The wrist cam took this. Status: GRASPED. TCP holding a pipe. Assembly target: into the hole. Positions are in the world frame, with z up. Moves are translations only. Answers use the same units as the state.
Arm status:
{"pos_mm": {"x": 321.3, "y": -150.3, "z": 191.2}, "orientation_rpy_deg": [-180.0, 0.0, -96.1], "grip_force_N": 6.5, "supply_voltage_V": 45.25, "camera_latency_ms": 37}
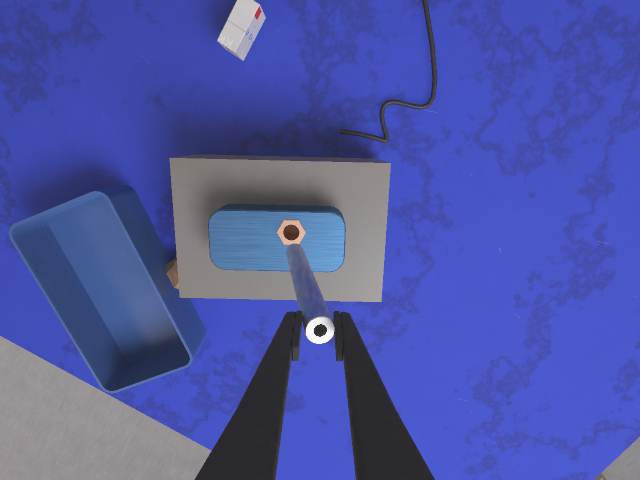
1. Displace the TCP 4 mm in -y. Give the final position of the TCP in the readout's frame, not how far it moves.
{"x": 321.3, "y": -154.3, "z": 191.2}
